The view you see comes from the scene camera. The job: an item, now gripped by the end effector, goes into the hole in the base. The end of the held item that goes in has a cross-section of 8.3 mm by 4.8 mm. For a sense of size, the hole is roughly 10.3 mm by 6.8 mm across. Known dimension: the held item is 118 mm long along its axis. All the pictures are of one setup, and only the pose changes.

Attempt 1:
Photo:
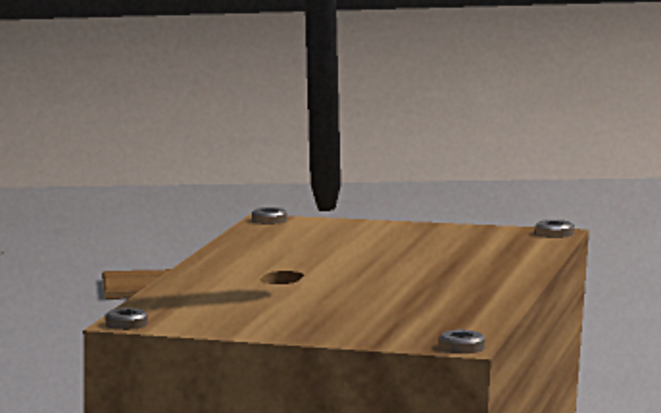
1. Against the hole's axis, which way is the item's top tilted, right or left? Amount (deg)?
left, 3.2 deg
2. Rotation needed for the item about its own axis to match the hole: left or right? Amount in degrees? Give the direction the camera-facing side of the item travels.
left, 19.3 deg
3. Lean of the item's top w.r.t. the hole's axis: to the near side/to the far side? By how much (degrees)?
near side, 1.0 deg
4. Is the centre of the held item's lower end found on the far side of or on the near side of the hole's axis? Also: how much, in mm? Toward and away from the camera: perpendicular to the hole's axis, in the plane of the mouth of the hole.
near side, 8.4 mm
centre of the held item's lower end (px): [326, 208]
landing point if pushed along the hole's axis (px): [323, 288]

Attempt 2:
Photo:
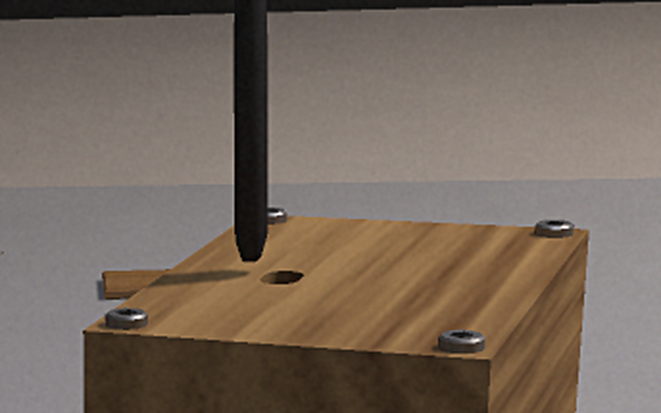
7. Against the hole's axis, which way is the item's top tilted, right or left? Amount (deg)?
left, 1.2 deg
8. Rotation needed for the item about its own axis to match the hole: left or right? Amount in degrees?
left, 1.1 deg
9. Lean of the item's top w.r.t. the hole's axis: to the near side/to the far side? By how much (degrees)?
near side, 2.3 deg
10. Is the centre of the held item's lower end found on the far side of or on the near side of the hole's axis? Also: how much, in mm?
far side, 3.7 mm
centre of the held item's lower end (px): [251, 258]
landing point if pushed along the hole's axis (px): [251, 272]

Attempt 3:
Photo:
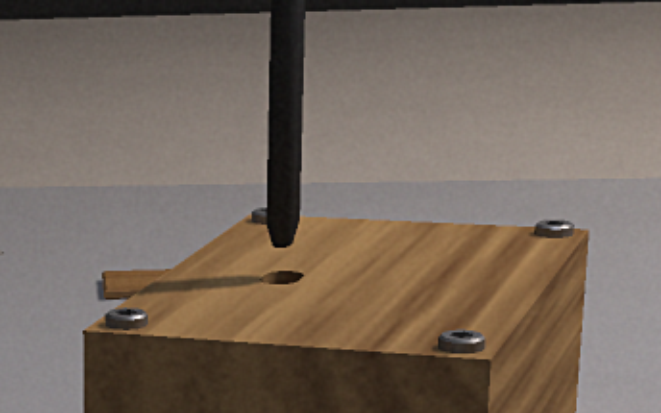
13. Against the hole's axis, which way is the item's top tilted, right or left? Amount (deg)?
0.0 deg
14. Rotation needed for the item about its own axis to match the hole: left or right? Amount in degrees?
0.0 deg
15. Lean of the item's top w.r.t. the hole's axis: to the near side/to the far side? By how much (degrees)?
0.0 deg
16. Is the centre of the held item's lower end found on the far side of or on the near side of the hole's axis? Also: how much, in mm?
0.0 mm
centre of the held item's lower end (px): [282, 244]
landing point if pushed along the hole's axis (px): [281, 277]

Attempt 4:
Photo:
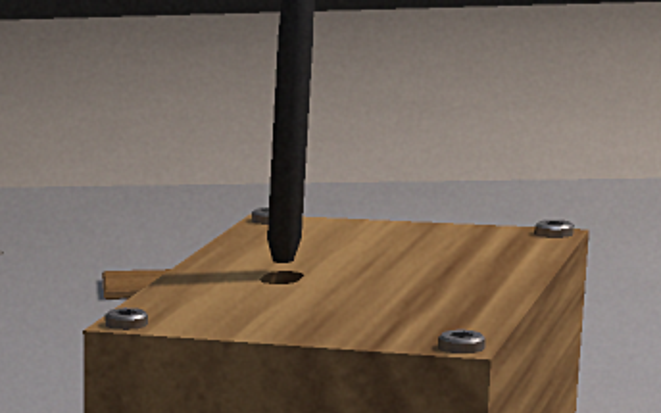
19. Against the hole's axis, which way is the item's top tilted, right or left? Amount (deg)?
right, 1.9 deg
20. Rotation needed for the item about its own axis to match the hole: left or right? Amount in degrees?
right, 3.9 deg
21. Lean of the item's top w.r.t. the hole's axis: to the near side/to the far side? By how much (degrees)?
far side, 5.9 deg
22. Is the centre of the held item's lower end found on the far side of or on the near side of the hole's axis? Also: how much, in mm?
far side, 2.6 mm
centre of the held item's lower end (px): [283, 261]
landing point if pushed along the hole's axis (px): [282, 274]

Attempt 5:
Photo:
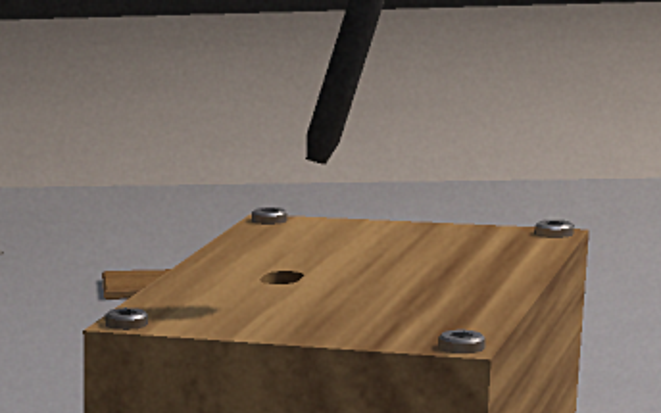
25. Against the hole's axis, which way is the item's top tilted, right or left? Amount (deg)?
right, 16.2 deg
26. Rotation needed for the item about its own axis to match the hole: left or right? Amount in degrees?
left, 1.7 deg
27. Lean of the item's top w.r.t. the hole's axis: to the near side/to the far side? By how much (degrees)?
far side, 11.9 deg
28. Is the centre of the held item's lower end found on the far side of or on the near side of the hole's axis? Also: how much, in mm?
near side, 17.8 mm
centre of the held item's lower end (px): [315, 161]
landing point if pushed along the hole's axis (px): [311, 302]

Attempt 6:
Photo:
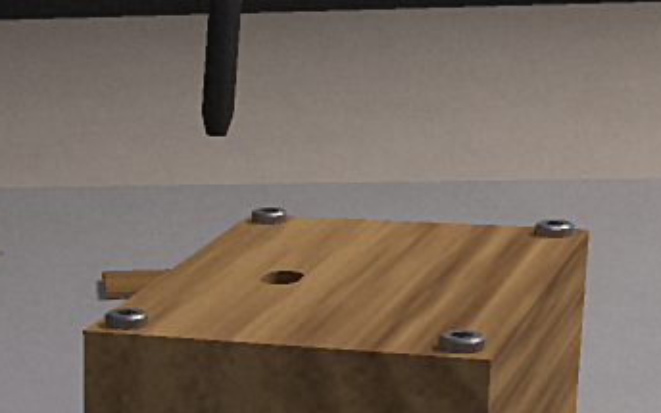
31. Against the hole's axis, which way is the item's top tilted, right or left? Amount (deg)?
right, 3.2 deg
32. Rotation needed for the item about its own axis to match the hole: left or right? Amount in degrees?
0.0 deg
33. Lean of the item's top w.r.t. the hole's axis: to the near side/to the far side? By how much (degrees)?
far side, 12.5 deg
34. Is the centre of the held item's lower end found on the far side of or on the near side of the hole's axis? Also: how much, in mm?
far side, 23.6 mm
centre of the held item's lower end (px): [216, 135]
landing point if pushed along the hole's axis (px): [214, 248]

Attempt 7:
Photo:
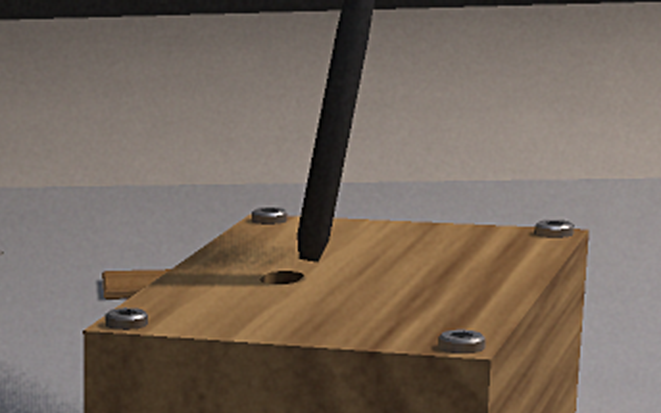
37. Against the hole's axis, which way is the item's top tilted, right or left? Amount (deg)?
right, 9.5 deg
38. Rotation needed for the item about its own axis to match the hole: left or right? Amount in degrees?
left, 0.1 deg
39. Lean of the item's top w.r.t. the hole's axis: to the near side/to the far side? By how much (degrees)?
far side, 14.3 deg
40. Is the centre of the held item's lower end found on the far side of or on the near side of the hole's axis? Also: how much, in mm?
near side, 1.1 mm
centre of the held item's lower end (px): [308, 260]
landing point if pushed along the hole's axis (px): [308, 279]

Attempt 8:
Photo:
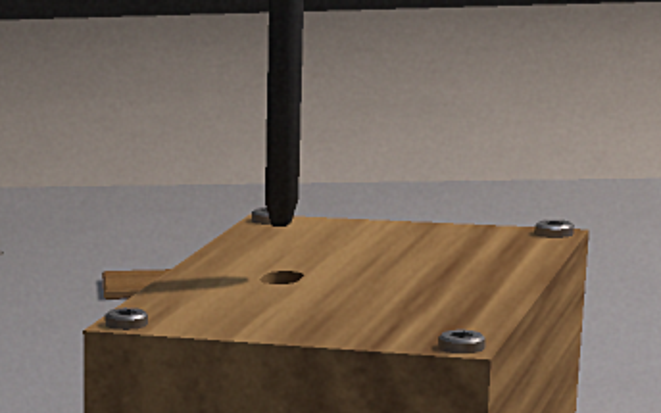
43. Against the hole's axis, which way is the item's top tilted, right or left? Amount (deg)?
right, 0.1 deg
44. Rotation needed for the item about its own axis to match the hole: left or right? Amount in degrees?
0.0 deg
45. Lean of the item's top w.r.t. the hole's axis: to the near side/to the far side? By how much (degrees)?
near side, 0.1 deg
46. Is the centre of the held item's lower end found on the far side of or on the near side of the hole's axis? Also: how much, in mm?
far side, 0.2 mm
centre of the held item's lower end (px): [281, 223]
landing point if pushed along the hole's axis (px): [280, 277]
